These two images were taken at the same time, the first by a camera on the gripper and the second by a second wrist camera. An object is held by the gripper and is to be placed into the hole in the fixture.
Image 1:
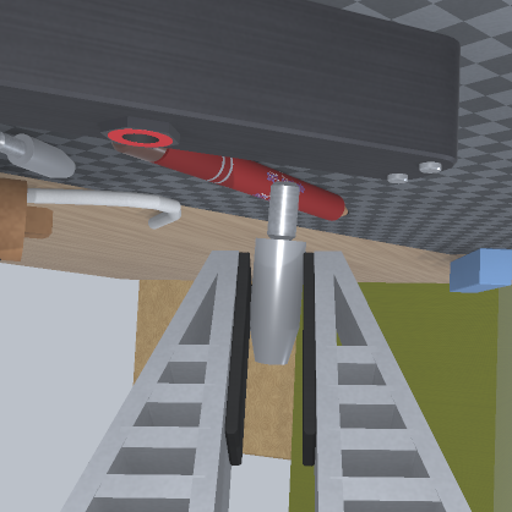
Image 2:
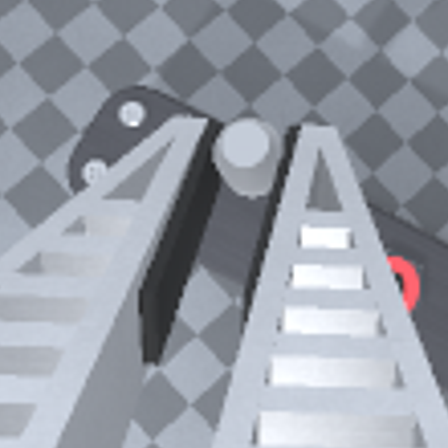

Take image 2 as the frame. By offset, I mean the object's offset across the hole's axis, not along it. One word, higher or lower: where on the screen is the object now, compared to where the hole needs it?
higher
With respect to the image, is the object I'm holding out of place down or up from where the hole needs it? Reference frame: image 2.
up
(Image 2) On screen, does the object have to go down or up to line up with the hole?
Down
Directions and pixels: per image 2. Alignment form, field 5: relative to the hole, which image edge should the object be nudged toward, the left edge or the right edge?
Right edge
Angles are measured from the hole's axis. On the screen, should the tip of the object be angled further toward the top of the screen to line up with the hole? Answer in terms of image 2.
Yes
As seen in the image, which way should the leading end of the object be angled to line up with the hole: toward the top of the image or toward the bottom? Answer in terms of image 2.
top
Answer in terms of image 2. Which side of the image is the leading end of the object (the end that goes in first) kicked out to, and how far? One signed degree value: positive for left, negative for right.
2.6°
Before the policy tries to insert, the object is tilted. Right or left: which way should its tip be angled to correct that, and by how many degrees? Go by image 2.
Right, 2.6 degrees
